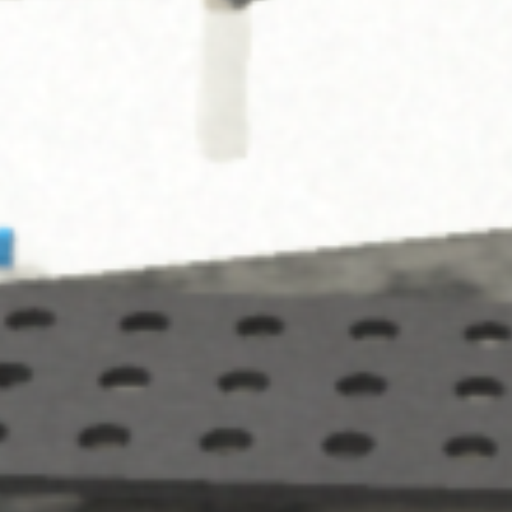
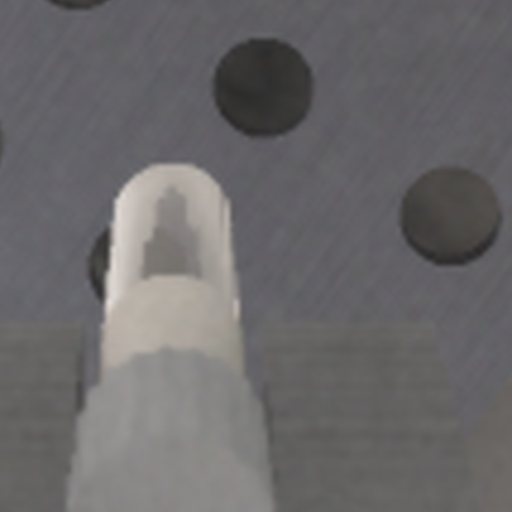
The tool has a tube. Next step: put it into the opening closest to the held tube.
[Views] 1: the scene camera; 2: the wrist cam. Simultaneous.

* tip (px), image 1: (223, 152)
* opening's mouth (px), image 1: (243, 382)
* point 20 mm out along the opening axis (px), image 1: (240, 285)
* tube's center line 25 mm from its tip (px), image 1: (224, 28)
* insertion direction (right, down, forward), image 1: [-0.04, 0.91, 0.41]
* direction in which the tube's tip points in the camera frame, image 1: [-0.09, 0.88, 0.46]
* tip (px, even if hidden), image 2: (172, 217)
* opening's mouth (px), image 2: (263, 88)
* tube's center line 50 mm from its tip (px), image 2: (172, 456)
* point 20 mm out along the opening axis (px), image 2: (253, 139)
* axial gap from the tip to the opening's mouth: 44.6 mm
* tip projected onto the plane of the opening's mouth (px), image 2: (209, 88)
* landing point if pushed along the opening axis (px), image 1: (230, 370)

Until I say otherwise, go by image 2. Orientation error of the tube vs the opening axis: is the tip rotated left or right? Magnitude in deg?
left, 5°

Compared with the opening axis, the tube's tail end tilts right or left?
right

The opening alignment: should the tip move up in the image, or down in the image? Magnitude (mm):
up, 0.1 mm

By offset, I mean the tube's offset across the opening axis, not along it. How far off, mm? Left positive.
5.2 mm
